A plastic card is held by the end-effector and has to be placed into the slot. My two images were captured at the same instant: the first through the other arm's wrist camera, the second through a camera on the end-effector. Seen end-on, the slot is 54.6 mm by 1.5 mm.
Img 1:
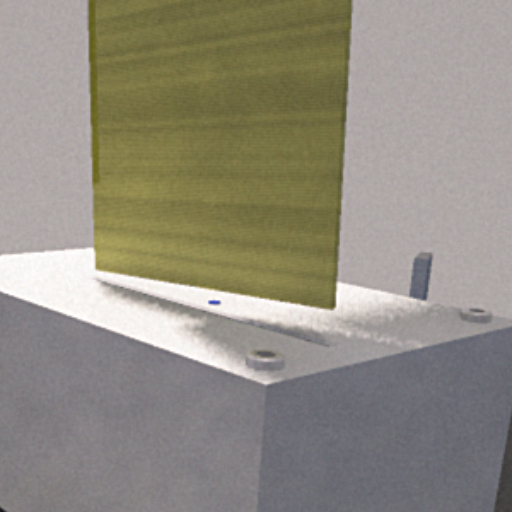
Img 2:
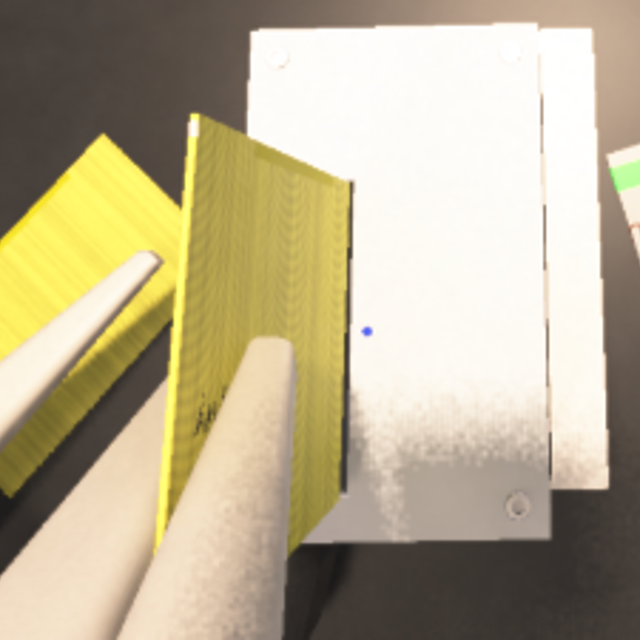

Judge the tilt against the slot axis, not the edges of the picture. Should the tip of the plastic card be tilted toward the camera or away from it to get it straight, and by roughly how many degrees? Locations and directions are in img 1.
Away from the camera, 3°

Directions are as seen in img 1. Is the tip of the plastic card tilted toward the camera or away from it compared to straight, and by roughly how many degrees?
Toward the camera, 3°

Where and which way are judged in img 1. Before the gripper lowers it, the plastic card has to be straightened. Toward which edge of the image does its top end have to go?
Right

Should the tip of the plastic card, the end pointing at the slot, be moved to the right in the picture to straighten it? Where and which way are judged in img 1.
No

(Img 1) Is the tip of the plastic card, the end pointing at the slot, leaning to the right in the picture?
Yes
